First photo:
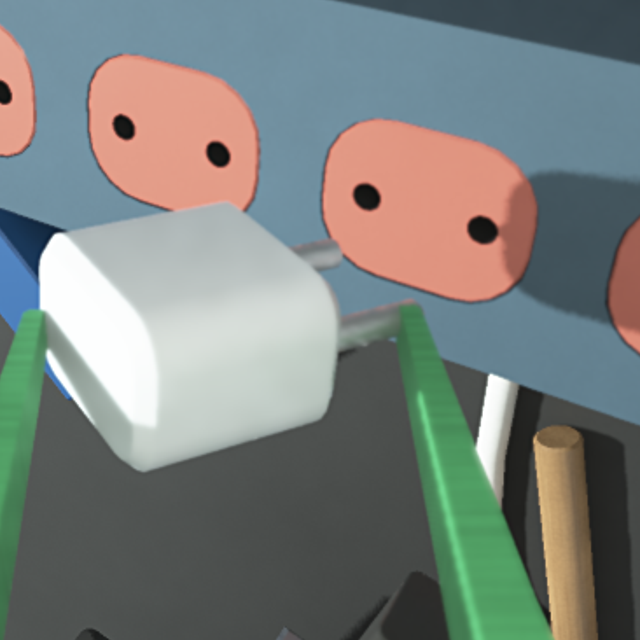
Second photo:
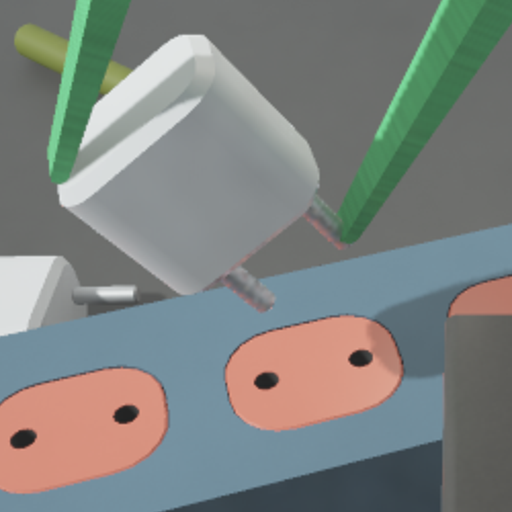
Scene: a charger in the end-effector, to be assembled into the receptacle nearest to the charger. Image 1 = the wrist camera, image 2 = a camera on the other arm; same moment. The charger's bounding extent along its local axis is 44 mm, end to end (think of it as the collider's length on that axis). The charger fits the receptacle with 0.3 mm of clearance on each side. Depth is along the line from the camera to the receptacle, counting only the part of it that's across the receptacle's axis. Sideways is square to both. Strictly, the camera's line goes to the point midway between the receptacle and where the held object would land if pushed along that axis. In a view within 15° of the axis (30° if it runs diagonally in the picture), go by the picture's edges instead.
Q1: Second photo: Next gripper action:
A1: Tilt the charger's back end 31° right, pivoting on its tip. Shift the charger 2 mm left and 1 mm to the near side. Then slide it straight in.
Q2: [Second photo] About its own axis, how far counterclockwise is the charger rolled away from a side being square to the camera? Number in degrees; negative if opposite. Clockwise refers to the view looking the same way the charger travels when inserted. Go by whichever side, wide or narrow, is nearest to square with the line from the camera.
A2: -18
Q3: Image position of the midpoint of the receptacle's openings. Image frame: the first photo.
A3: [423, 213]
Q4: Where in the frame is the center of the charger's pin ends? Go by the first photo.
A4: [374, 281]
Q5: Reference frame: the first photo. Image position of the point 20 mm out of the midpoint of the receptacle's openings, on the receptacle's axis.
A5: [370, 271]
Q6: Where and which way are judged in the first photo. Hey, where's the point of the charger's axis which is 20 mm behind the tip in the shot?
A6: [250, 312]
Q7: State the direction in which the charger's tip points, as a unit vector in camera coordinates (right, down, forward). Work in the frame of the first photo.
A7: [0.89, -0.21, 0.41]
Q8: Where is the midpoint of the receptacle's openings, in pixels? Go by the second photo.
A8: [314, 369]
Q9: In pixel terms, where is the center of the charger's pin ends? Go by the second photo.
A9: [307, 273]
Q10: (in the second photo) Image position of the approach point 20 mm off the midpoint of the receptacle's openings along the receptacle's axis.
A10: [299, 294]
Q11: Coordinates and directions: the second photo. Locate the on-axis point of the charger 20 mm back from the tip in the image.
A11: [231, 206]
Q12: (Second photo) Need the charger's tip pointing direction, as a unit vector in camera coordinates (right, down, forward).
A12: [0.52, 0.49, 0.70]
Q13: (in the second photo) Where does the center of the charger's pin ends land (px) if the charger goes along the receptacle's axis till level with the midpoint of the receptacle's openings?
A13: [323, 363]
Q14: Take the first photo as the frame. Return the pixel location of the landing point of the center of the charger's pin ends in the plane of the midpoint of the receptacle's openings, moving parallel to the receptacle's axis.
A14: [437, 210]
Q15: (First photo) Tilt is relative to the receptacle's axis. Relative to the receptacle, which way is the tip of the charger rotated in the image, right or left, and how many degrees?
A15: Right, 28 degrees
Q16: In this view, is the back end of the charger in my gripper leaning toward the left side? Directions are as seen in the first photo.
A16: Yes
